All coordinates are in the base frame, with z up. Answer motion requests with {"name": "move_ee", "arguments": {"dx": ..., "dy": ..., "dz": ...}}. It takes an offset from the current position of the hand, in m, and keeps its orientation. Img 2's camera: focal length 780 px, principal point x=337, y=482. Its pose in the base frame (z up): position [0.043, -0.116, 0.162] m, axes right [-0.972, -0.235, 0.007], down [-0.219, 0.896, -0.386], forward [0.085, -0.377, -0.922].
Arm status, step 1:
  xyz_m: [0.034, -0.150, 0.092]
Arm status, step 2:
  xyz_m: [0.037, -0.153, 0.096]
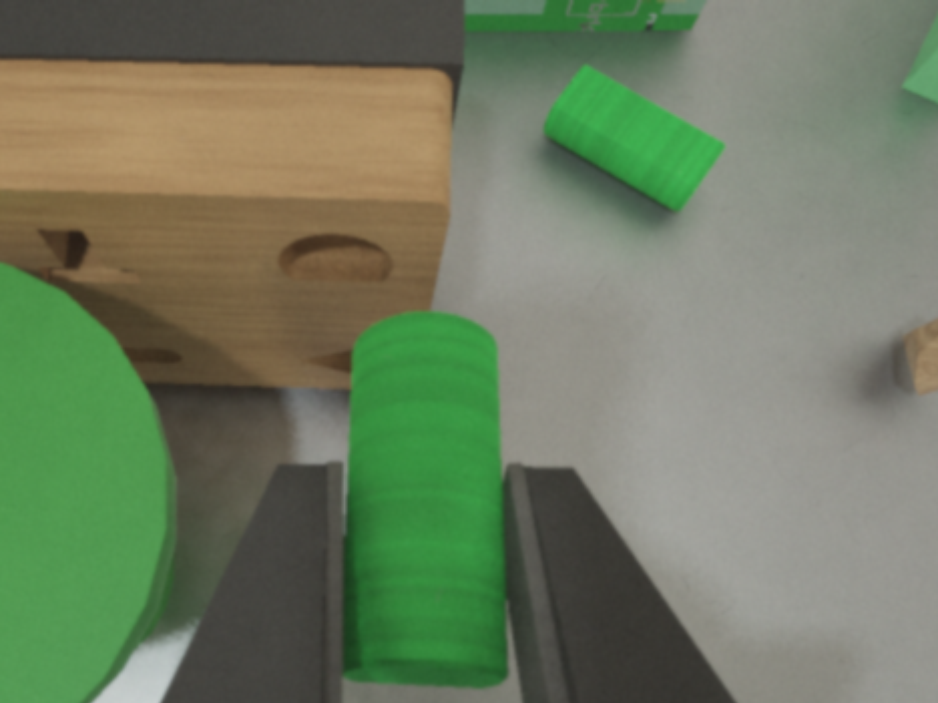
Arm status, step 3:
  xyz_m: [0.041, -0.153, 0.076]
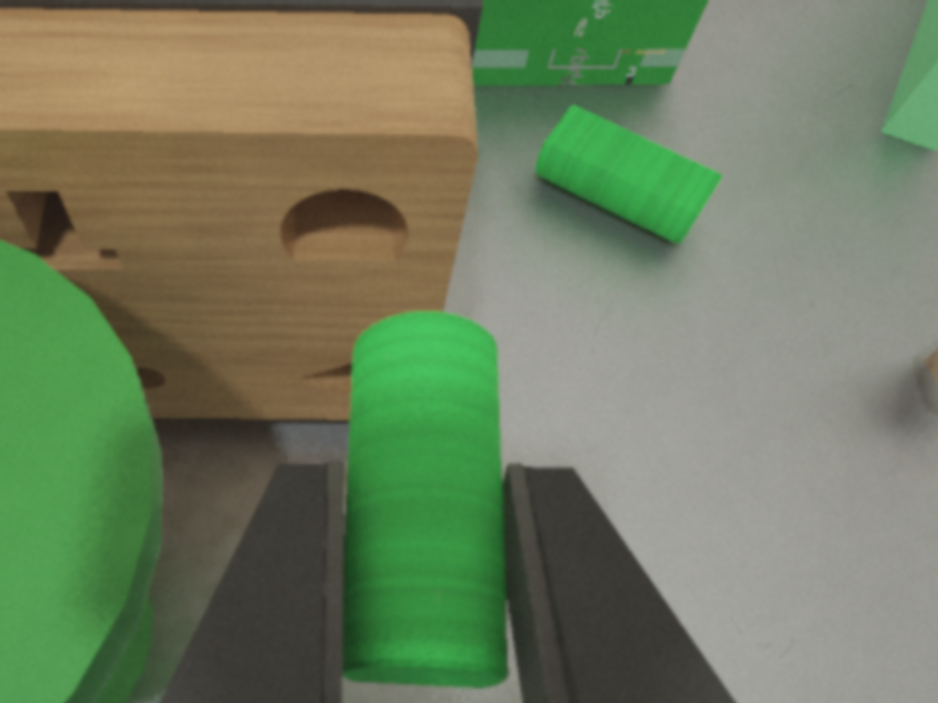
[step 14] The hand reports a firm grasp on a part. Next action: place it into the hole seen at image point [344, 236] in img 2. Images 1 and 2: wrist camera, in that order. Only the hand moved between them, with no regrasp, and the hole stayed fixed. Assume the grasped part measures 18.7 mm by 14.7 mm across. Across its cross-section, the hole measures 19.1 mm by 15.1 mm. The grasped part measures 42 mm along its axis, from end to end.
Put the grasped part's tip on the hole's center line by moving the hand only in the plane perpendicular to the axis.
{"name": "move_ee", "arguments": {"dx": 0.010, "dy": 0.002, "dz": -0.006}}
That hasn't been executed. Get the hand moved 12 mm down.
{"name": "move_ee", "arguments": {"dx": 0.000, "dy": 0.000, "dz": -0.012}}
